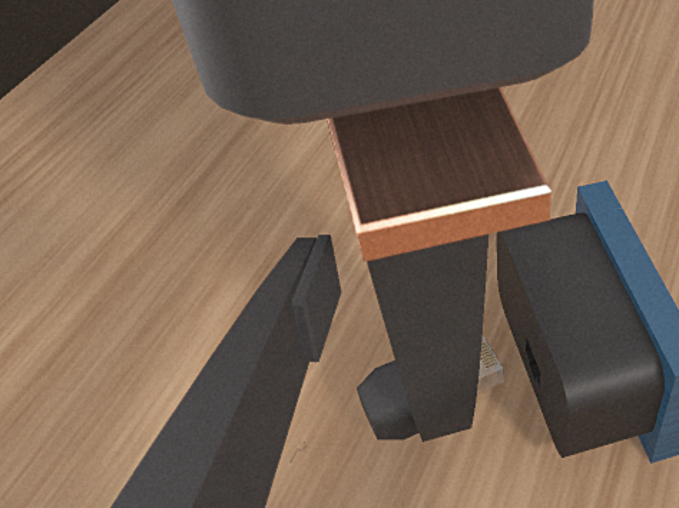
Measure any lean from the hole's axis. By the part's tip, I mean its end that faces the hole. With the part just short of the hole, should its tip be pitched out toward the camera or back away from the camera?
Out toward the camera

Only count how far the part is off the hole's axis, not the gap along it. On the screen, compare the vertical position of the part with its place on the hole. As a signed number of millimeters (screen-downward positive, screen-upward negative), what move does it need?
+3.5 mm

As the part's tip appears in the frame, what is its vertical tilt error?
Tip tilted up

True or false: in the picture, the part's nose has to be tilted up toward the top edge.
False
